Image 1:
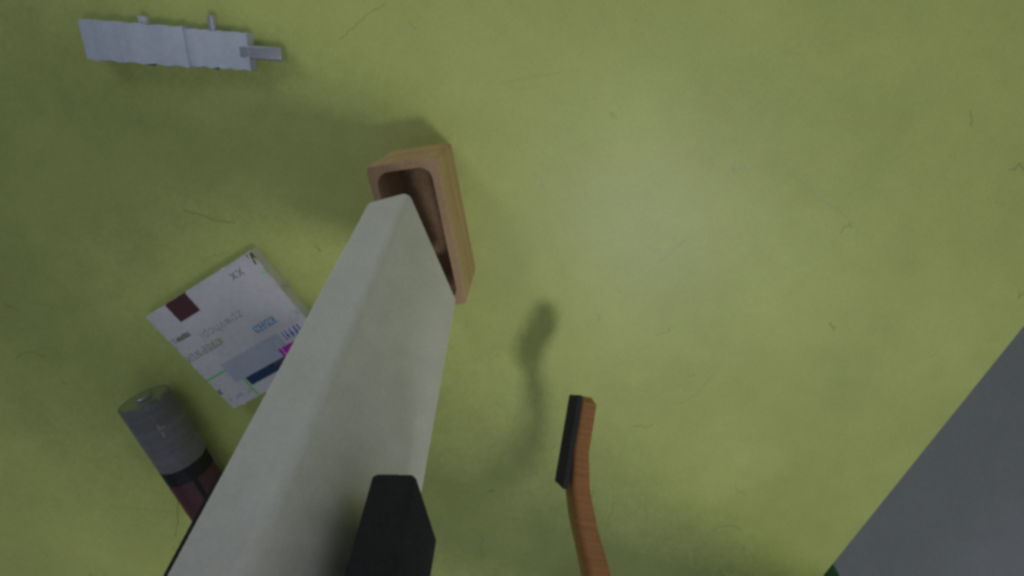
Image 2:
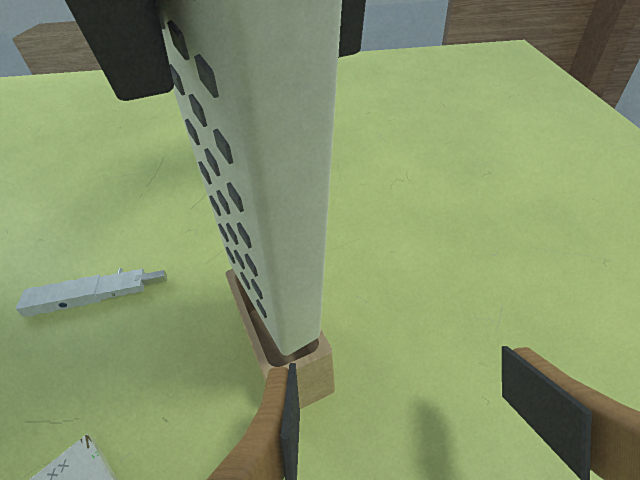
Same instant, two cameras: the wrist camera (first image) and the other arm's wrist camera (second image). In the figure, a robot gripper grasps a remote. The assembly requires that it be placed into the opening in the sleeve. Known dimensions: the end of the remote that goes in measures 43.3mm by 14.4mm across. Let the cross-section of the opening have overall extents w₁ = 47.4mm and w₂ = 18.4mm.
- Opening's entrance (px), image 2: [273, 306]
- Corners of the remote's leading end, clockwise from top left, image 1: [368, 204], [407, 194], [454, 301], [420, 308]
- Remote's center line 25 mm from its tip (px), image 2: [265, 255]
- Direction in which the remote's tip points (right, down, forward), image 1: [0.02, -0.59, 0.81]
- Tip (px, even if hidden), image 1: [414, 255]
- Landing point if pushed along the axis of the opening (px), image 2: [275, 311]
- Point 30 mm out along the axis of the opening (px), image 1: [396, 272]
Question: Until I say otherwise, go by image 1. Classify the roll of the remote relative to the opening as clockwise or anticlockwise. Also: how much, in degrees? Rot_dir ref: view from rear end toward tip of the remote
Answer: 7° anticlockwise
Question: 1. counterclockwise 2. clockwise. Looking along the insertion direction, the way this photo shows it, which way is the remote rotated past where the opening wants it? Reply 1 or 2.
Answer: 1
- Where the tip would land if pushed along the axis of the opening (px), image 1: [420, 245]
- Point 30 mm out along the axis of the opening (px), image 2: [259, 249]
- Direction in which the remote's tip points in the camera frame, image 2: [-0.02, 0.57, 0.82]
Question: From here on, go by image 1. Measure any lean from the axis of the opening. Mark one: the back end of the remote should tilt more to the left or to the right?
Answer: left
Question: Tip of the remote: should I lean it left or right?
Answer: Right.
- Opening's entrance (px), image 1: [418, 239]
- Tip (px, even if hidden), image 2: [271, 295]
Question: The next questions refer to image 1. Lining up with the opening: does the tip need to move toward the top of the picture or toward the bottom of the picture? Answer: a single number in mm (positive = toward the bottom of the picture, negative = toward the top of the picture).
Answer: -2
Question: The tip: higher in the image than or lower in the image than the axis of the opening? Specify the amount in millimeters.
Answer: 2 mm lower
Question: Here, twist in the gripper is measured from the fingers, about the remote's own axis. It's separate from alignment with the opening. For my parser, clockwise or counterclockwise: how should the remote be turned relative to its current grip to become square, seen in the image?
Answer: clockwise
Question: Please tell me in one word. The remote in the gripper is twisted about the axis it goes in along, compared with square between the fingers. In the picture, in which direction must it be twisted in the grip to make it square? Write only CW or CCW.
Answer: CW
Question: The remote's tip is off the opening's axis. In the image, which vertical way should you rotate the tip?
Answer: Down
